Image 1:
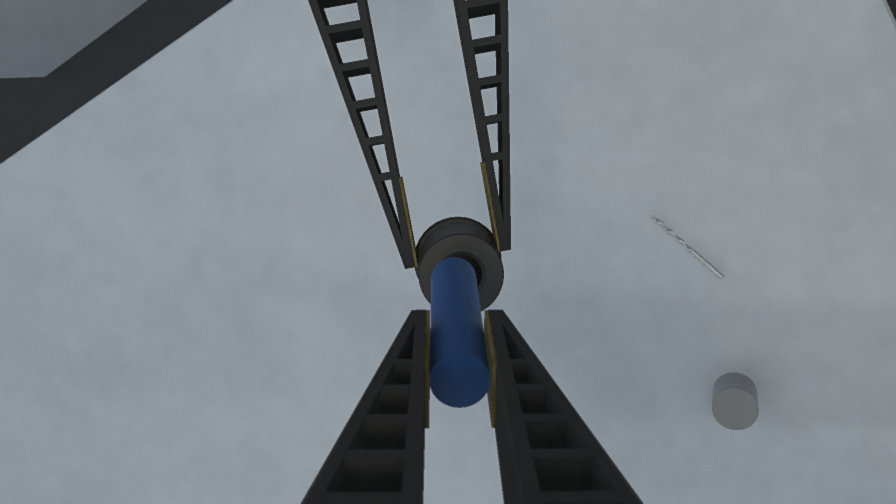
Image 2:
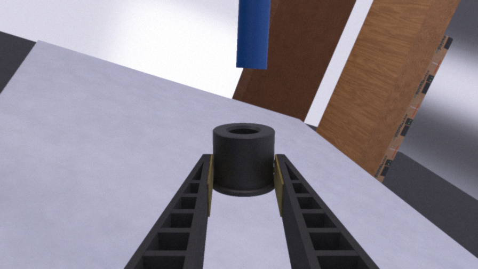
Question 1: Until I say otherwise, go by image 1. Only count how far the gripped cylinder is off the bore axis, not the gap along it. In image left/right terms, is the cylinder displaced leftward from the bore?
Yes

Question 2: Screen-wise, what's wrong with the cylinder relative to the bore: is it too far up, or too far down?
It's too far up on the screen.

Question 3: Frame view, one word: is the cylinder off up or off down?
up

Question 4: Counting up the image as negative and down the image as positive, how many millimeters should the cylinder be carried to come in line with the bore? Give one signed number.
+5.2 mm

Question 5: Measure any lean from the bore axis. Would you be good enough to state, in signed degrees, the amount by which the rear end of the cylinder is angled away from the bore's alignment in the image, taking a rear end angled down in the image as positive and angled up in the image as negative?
+6°

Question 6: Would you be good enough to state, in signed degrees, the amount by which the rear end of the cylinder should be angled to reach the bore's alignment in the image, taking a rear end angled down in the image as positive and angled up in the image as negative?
-6°
